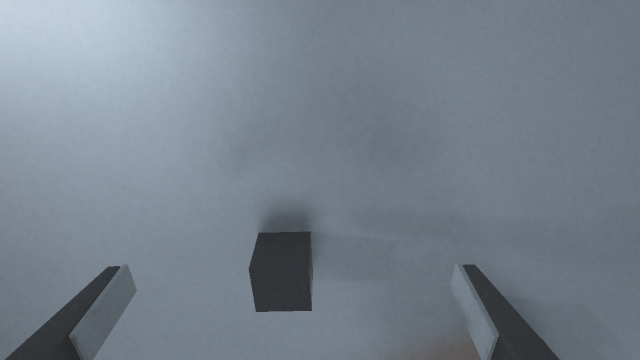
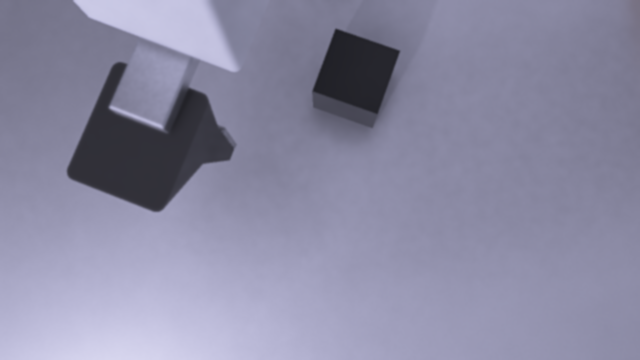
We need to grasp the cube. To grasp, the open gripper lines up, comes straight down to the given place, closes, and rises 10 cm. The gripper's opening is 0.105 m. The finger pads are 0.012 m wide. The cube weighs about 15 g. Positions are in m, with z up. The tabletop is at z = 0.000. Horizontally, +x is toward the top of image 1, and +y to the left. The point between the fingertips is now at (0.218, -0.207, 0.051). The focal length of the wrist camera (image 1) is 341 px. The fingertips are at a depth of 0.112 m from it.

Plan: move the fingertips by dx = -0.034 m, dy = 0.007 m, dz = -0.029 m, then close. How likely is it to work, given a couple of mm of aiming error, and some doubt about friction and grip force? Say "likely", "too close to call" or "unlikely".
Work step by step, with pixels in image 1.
Open fingertips: (168, 289) and (401, 288)
Their height above the table: 0.022 m
Way in: clear.
The fingers overlap it by 0.004 m from their tips.
Width at the pads: 0.025 m
Once gripped, the pads press on it head-on.
Weight: about 15 g
Center of mass: (284, 270), 0.002 m horizontally from the middle of where it's gripped
The pads can hold that.
Answer: likely

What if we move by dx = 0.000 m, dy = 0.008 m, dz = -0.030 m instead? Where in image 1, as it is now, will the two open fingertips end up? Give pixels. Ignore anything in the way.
(150, 224) and (407, 223)

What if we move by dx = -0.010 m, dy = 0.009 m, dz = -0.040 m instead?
(162, 230) and (397, 229)

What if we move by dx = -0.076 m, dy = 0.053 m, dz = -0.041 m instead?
(107, 329) and (301, 328)

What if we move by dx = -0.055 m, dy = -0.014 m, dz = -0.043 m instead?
(227, 297) and (431, 297)

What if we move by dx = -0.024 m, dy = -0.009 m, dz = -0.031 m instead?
(200, 267) and (437, 266)
